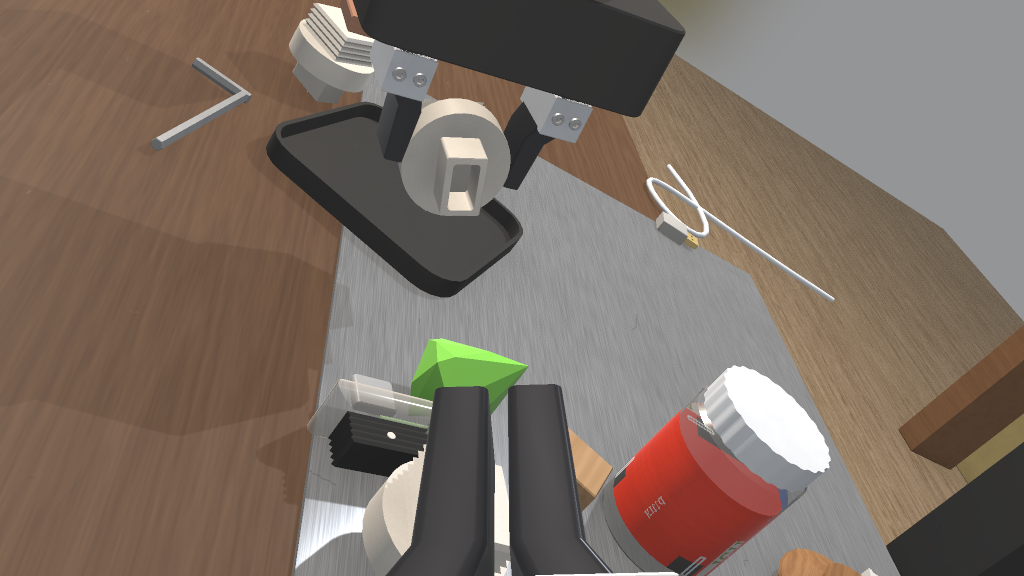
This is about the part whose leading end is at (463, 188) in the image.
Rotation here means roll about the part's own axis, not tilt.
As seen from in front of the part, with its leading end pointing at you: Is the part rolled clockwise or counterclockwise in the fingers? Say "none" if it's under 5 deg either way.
counterclockwise

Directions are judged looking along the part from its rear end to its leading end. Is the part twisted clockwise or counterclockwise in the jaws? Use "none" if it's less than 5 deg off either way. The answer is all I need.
clockwise

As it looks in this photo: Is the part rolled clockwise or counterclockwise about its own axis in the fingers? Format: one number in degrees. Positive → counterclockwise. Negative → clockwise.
14.2
